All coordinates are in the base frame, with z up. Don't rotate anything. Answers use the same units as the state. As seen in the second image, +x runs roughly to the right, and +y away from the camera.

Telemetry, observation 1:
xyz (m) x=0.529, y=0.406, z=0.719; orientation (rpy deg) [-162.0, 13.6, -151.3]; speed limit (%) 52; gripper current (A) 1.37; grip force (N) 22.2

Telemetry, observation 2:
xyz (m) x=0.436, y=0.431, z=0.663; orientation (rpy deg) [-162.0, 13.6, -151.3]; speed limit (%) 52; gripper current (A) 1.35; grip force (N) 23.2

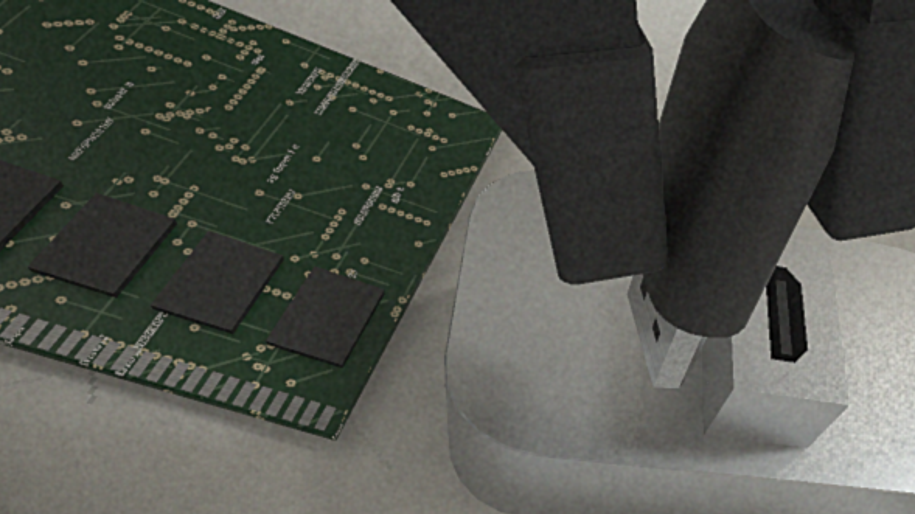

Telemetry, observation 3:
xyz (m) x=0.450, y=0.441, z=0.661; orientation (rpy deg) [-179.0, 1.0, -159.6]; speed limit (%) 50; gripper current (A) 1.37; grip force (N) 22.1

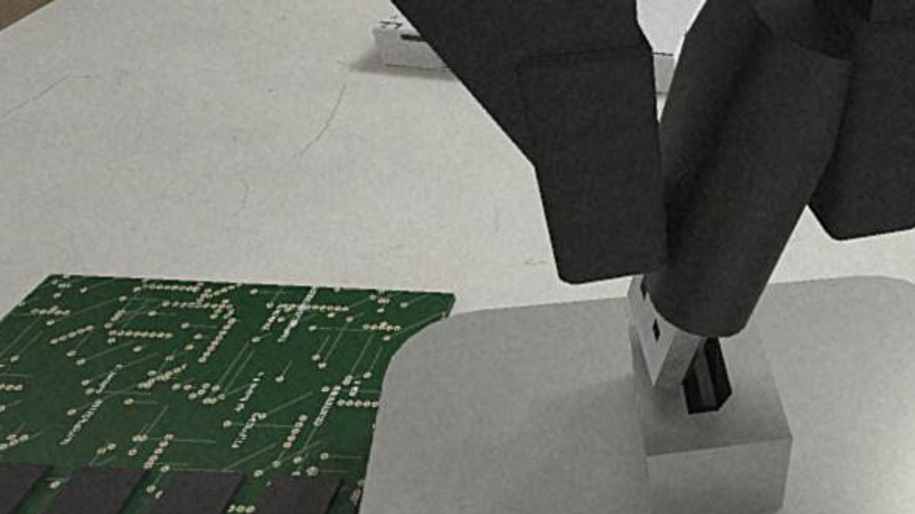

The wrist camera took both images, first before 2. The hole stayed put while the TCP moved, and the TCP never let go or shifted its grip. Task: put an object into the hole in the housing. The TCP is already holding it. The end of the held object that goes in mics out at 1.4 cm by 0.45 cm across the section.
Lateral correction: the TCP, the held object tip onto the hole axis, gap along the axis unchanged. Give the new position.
x=0.455, y=0.440, z=0.661
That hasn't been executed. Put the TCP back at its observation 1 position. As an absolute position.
x=0.529, y=0.406, z=0.719
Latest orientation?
[-179.0, 1.0, -159.6]
